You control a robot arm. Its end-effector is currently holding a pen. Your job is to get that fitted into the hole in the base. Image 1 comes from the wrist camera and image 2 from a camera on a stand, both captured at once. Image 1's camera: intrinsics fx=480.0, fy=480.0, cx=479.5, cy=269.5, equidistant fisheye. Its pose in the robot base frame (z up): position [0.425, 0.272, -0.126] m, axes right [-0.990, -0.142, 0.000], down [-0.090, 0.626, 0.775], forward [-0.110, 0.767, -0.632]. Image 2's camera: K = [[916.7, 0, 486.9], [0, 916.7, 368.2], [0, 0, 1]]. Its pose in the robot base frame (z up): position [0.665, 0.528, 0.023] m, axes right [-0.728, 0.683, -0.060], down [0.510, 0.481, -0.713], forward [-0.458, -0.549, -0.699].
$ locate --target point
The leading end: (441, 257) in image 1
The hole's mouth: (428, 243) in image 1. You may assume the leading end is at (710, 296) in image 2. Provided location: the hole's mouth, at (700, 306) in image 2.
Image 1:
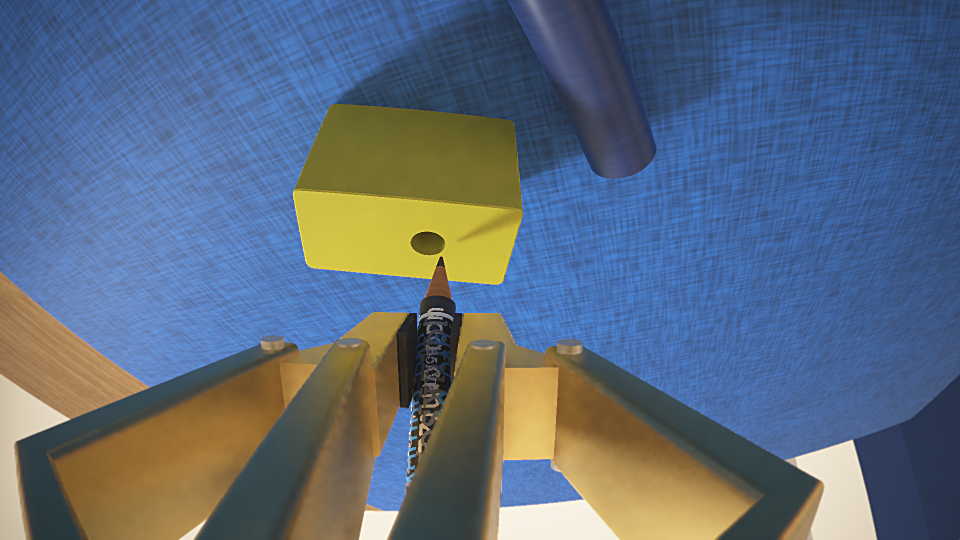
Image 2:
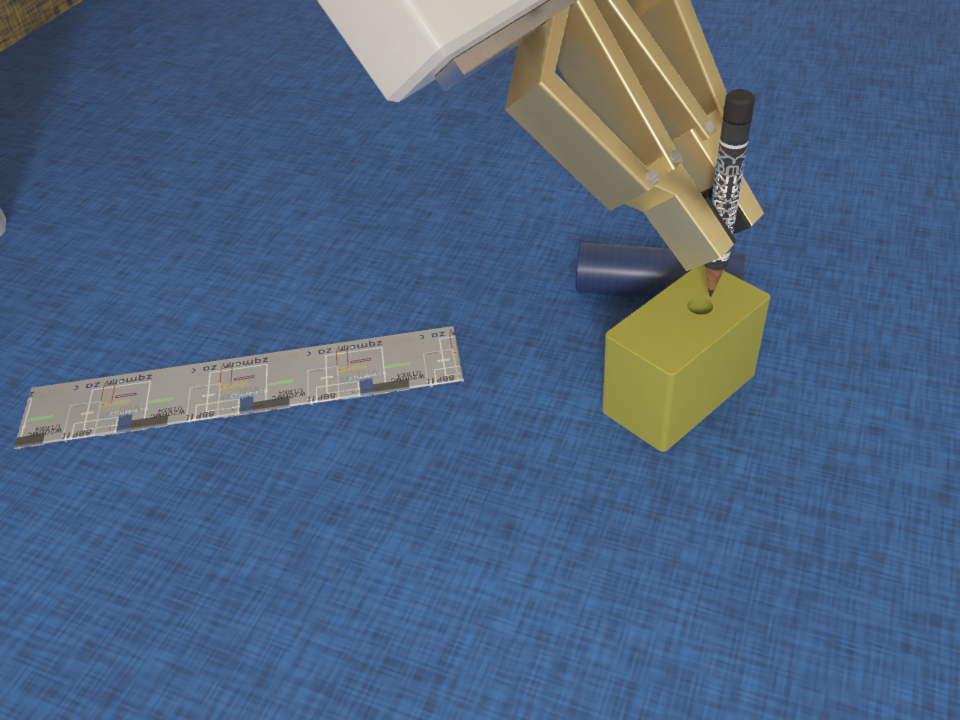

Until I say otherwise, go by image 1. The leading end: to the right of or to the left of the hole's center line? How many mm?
Right, 4.1 mm

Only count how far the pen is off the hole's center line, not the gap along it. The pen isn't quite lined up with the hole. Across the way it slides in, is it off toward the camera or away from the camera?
away

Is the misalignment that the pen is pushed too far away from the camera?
Yes
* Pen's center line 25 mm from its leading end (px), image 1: (436, 332)
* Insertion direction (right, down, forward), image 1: [0.00, -0.77, 0.63]
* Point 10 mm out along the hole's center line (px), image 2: (702, 286)
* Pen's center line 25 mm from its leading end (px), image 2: (718, 245)
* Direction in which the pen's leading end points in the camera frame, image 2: [0.06, 0.71, 0.70]
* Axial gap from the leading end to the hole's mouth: 3.5 mm
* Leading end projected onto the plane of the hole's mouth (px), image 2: (709, 302)
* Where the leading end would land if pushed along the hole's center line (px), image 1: (441, 248)

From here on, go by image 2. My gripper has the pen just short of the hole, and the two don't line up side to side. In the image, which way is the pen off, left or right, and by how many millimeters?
Right, 3.4 mm
